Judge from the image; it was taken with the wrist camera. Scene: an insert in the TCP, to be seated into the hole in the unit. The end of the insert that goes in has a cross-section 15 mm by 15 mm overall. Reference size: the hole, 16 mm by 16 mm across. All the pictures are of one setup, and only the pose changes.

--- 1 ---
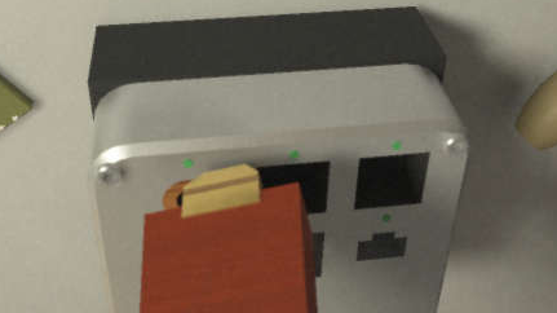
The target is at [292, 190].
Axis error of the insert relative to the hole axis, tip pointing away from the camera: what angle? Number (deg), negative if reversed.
3
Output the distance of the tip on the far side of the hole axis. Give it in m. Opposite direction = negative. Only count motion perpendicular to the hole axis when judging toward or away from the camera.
-0.0076
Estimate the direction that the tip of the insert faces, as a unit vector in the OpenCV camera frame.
[-0.05, -0.46, 0.89]

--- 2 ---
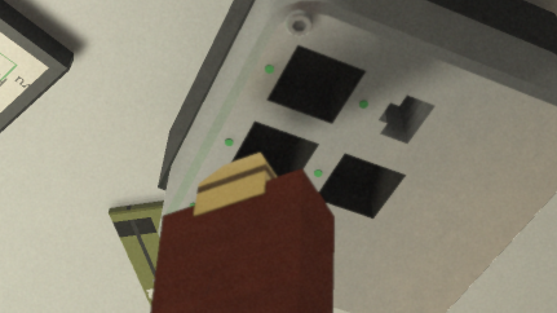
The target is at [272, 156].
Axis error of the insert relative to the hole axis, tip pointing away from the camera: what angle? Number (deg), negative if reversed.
-2
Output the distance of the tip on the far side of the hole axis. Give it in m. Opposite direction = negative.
-0.0069
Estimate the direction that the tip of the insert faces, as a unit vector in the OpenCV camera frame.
[0.04, -0.52, 0.85]

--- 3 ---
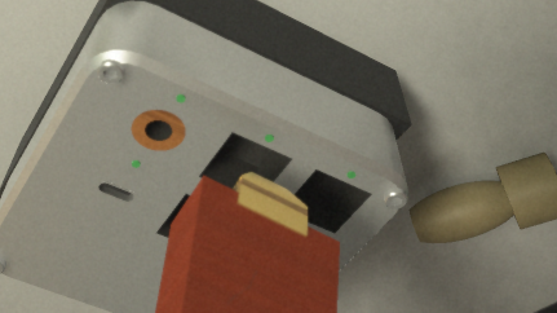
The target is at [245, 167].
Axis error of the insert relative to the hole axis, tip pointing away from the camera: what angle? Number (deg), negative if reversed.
6
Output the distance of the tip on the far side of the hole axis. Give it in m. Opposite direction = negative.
-0.0048
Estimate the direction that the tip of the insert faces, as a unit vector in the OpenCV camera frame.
[0.07, -0.40, 0.91]

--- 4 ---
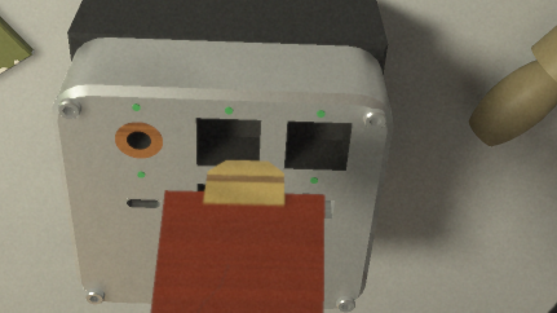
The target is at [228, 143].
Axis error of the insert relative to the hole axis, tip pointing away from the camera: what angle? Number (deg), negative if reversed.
0
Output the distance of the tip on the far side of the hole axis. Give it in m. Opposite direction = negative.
-0.0141
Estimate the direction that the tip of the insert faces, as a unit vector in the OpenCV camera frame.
[0.02, -0.50, 0.87]

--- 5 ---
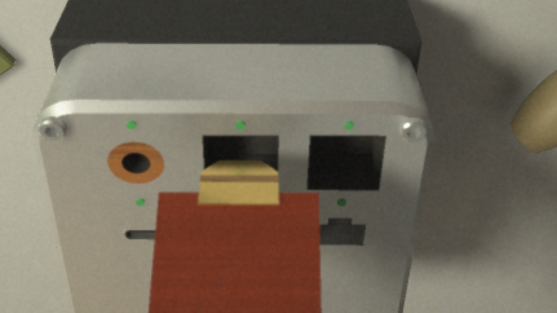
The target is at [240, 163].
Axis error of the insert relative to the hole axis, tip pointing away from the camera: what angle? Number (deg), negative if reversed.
0
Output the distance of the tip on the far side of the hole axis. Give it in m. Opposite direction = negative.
0.0000
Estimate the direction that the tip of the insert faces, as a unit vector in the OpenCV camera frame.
[-0.01, -0.50, 0.87]
